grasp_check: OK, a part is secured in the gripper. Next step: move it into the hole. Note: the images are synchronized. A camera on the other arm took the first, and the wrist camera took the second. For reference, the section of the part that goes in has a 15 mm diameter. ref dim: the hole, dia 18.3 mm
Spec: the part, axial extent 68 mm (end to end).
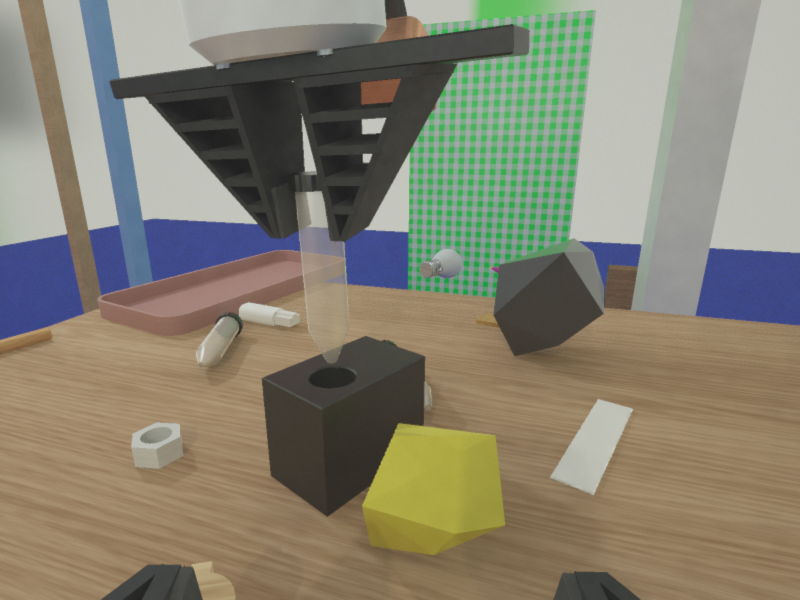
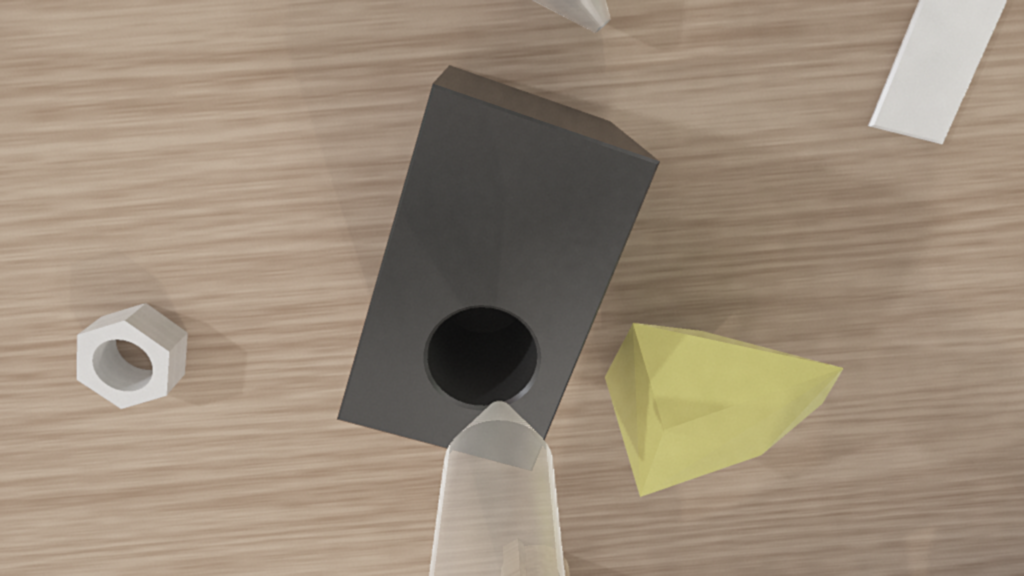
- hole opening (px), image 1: x=332, y=376
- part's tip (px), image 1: x=331, y=361
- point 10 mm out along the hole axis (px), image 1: x=331, y=352
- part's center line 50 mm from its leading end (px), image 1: x=321, y=227
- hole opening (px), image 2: x=482, y=359
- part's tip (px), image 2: x=499, y=411
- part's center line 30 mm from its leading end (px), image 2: x=497, y=556
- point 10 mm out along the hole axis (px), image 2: x=481, y=389
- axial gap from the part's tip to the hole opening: 9 mm
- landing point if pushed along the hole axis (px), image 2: x=498, y=383
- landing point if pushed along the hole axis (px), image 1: x=332, y=382
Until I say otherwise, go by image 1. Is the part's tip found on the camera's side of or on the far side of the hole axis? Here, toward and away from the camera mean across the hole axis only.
camera's side
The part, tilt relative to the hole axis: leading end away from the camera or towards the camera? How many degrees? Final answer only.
away, 0.8 degrees
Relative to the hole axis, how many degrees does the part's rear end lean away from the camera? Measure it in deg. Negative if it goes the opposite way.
-0.8
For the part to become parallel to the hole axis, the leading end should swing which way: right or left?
left
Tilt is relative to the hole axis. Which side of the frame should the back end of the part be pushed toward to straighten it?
Right
